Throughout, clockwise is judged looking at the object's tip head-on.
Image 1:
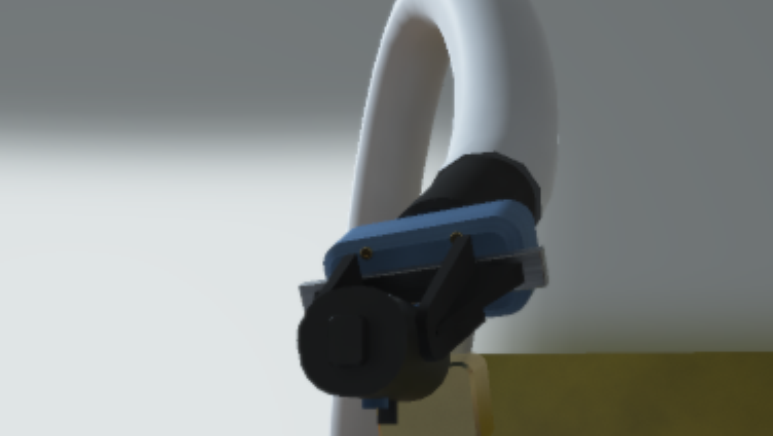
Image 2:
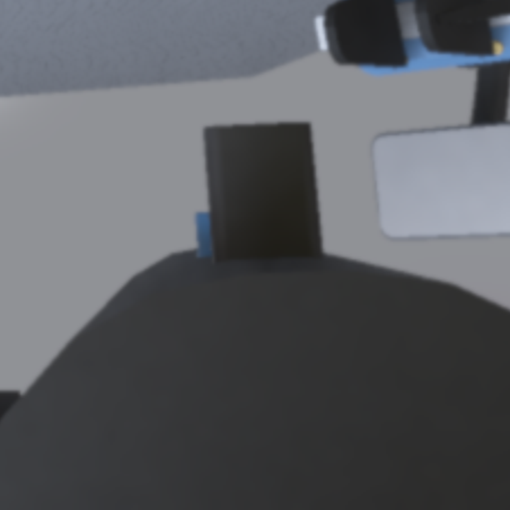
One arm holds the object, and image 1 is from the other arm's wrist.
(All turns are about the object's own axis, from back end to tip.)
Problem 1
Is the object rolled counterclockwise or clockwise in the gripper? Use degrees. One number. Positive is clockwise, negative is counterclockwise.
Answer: 2
